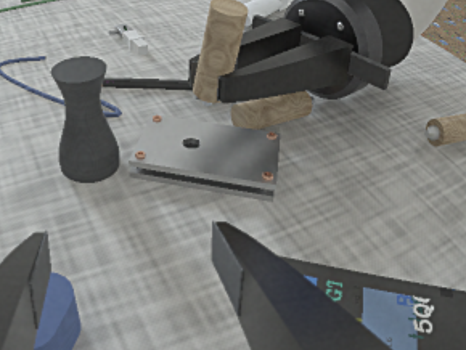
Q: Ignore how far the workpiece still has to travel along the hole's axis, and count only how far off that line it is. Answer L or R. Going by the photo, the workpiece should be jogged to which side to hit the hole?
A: L

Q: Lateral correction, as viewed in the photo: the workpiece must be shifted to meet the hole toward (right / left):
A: Left

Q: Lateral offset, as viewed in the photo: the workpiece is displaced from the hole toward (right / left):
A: Right

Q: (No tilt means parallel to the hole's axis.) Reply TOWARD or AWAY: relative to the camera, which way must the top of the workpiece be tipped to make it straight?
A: AWAY

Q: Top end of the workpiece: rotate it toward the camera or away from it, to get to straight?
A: Away

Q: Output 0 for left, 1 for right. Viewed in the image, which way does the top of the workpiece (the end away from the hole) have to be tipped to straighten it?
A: 0

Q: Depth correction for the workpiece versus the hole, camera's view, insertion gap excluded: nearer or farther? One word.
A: nearer
